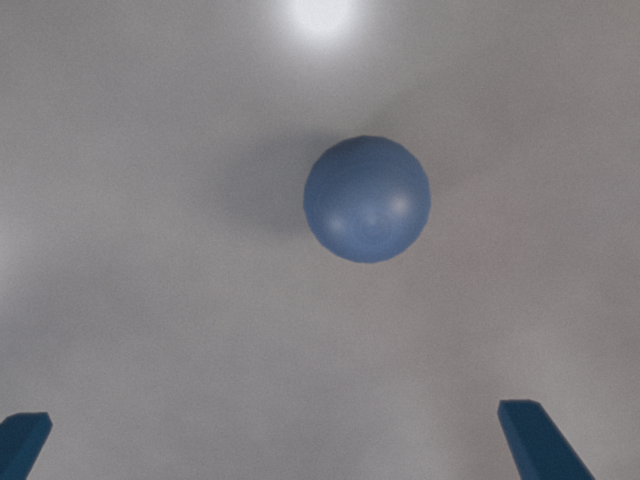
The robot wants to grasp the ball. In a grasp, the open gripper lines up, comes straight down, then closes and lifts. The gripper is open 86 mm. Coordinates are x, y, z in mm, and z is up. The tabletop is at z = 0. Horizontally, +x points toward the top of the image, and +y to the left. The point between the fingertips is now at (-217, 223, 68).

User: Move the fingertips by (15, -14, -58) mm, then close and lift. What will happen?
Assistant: It's held firmly, and lifts cleanly.

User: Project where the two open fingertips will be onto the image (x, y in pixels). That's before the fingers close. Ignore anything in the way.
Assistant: (184, 212) and (487, 203)

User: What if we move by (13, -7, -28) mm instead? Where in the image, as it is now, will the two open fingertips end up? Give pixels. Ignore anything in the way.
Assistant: (125, 277) and (499, 267)

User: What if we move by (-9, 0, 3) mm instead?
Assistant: (55, 465) and (495, 453)
